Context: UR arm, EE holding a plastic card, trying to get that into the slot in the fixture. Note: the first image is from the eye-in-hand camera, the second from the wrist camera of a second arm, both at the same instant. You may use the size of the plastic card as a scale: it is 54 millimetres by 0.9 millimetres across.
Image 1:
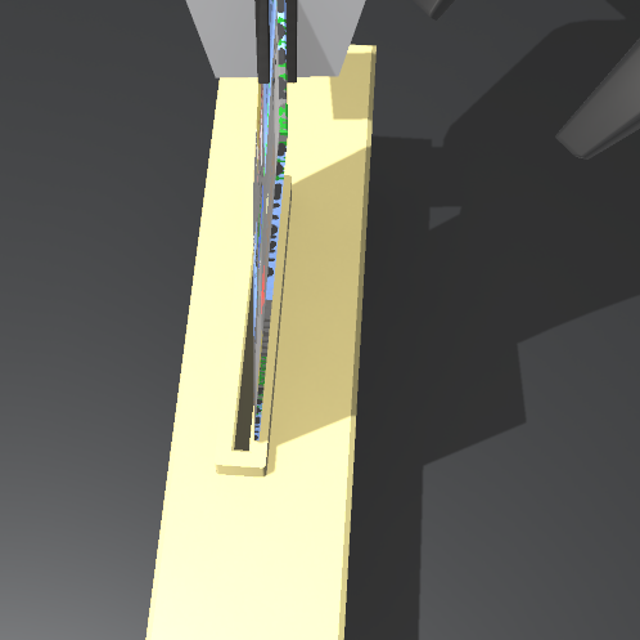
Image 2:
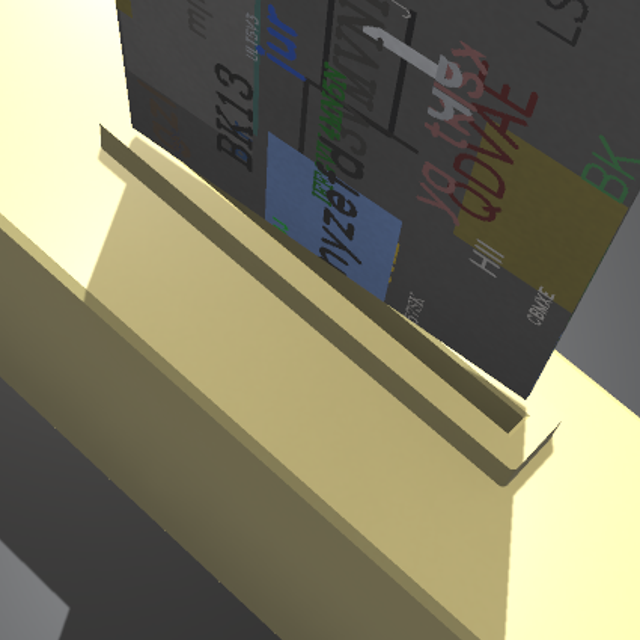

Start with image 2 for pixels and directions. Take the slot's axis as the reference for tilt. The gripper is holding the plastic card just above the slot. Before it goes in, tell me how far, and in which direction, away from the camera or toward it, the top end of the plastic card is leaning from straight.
4 degrees, toward the camera
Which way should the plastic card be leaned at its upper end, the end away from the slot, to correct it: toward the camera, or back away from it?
Back away from it
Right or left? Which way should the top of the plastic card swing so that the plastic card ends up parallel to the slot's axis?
Right
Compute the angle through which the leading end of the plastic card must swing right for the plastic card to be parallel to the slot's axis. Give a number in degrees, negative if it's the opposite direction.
-2
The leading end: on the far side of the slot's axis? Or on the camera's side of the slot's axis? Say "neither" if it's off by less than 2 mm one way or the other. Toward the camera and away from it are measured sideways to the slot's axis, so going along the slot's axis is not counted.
neither
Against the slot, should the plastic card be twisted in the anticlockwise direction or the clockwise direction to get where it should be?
clockwise
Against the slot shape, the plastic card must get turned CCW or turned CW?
CW
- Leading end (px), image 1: (255, 306)
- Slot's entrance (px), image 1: (255, 310)
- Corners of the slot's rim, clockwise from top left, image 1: (261, 186), (274, 187), (248, 449), (233, 448)
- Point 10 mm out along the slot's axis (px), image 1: (253, 283)
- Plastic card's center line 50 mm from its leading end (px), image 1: (267, 137)
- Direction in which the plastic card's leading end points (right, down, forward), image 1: [-0.06, 0.42, 0.91]
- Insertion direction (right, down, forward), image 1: [0.01, 0.42, 0.91]
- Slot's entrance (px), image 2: (321, 262)
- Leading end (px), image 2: (323, 256)
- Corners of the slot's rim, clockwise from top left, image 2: (136, 121), (152, 108), (524, 415), (509, 432)
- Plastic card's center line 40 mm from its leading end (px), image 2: (351, 25)
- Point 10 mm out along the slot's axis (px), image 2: (331, 212)
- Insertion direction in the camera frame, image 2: [-0.06, 0.42, 0.91]
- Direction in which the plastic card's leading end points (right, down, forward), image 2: [-0.02, 0.37, 0.93]
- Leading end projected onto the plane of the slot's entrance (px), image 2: (321, 263)
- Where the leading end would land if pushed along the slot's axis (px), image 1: (256, 310)
